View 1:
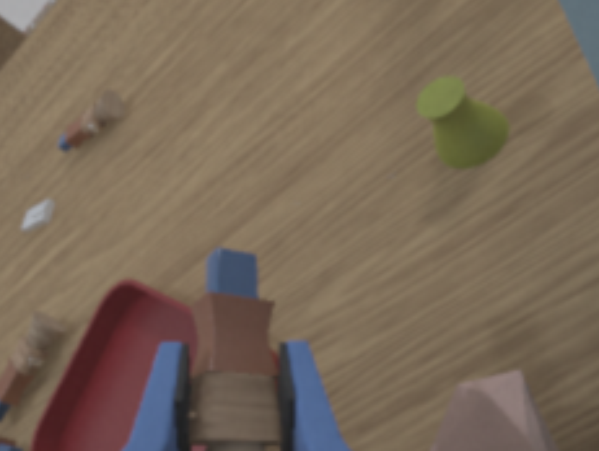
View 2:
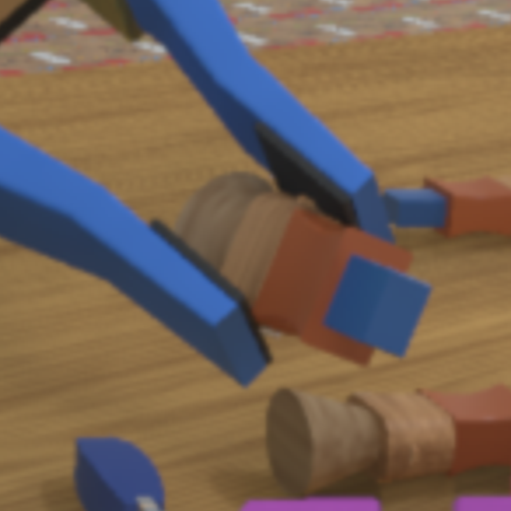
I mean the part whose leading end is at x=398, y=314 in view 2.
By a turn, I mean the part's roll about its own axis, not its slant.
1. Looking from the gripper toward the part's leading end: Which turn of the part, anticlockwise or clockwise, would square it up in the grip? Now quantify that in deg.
anticlockwise, 25.9°

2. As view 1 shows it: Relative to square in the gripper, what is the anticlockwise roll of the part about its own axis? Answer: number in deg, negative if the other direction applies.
-25.9

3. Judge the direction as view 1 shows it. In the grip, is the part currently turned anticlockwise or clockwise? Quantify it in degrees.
clockwise, 25.9°

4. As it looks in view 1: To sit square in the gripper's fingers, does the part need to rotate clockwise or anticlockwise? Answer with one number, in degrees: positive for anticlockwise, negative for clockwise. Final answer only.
25.9
